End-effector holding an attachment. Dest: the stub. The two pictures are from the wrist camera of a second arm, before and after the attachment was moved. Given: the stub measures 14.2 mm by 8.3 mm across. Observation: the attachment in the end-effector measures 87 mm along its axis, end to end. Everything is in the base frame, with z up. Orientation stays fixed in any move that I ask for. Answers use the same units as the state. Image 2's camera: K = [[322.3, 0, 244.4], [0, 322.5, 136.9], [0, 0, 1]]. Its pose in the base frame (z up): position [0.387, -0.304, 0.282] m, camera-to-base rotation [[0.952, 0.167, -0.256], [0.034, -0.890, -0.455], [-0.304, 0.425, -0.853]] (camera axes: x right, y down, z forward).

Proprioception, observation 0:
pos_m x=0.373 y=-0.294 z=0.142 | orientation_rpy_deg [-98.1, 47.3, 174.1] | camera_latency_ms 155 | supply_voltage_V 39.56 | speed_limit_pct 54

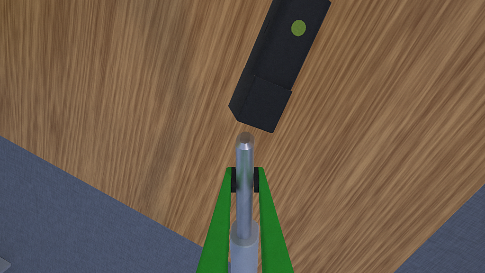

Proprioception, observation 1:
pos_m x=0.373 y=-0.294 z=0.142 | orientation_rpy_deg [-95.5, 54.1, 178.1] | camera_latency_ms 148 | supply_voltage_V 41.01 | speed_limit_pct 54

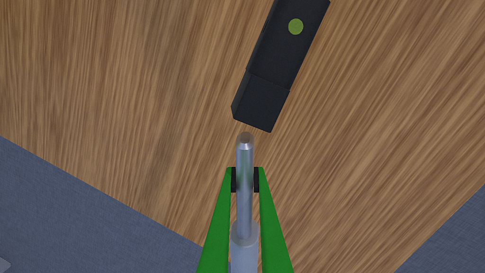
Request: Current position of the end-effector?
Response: x=0.373 y=-0.294 z=0.142
